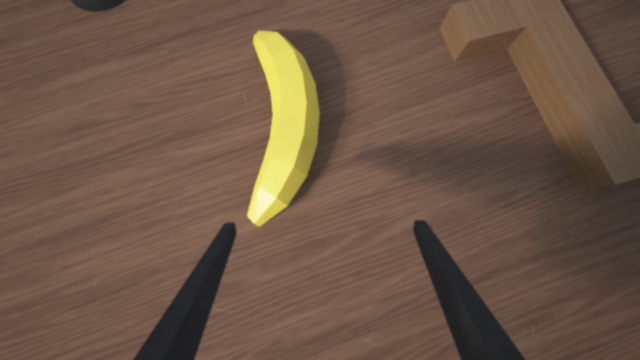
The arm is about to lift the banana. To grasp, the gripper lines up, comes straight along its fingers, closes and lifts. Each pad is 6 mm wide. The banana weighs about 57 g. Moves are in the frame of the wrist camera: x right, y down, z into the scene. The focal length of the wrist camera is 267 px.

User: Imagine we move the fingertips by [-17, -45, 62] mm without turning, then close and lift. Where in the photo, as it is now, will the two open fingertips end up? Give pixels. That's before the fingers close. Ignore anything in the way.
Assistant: [239, 138] and [351, 136]

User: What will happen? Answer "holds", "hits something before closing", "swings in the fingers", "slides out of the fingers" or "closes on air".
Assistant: holds
